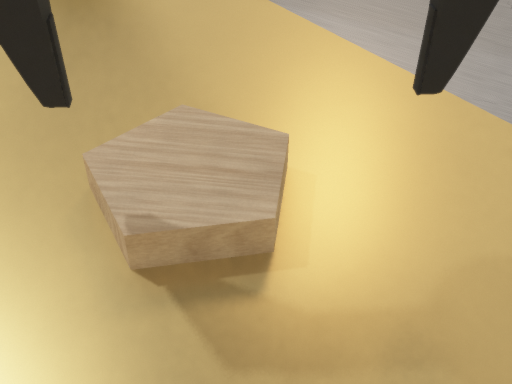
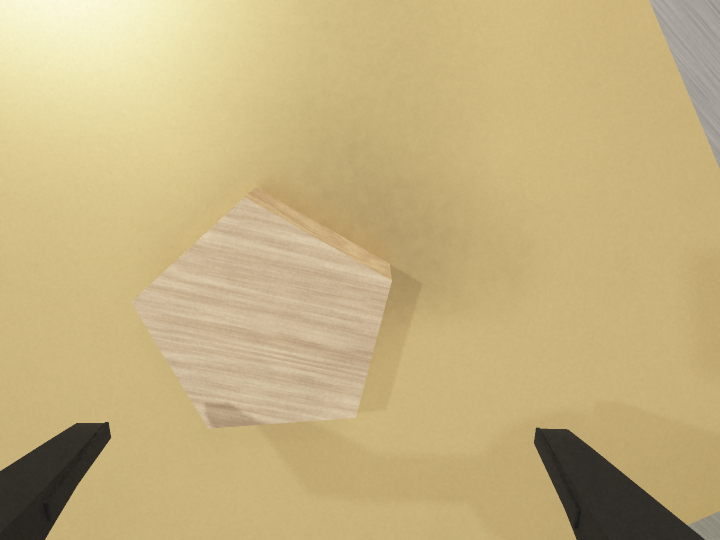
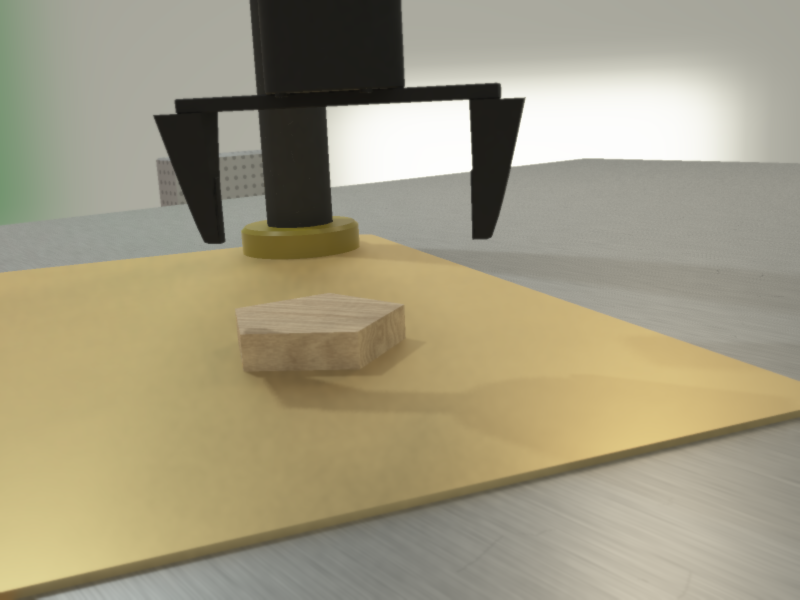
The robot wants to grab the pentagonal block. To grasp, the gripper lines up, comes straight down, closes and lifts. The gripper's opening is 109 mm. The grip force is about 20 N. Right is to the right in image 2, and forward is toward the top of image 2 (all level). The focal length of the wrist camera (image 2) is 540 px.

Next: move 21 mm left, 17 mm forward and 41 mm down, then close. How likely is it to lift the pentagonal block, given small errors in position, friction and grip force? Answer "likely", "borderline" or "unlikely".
likely

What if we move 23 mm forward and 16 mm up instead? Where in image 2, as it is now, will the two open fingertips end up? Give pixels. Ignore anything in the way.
[60, 386] and [568, 392]

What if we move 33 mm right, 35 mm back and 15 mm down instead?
[258, 498] and [617, 502]

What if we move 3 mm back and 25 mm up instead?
[61, 511] and [567, 518]
